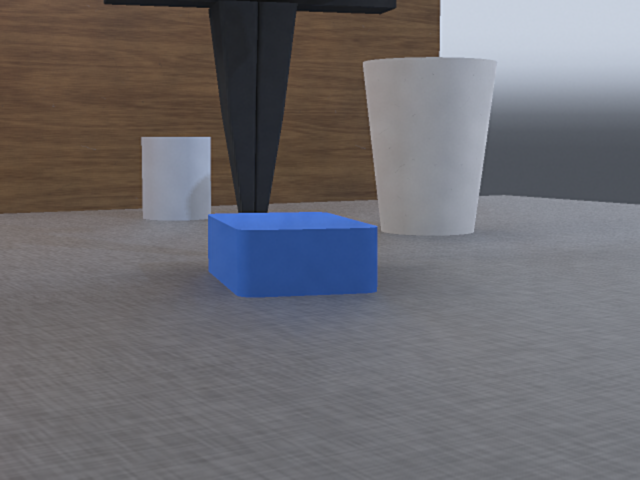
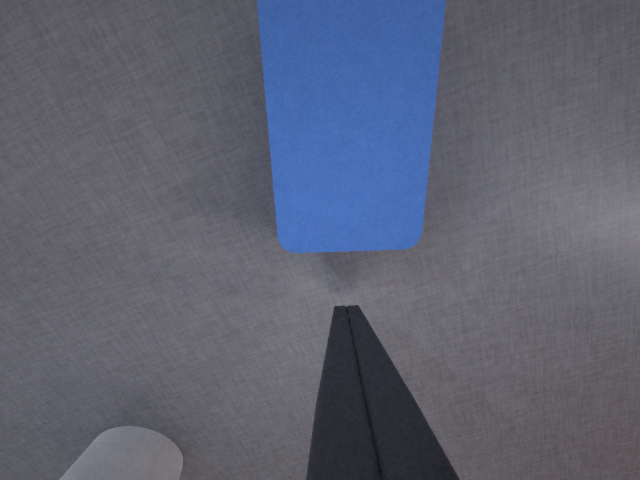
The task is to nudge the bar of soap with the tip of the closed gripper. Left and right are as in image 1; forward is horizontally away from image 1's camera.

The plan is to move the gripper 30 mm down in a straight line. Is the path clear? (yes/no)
no
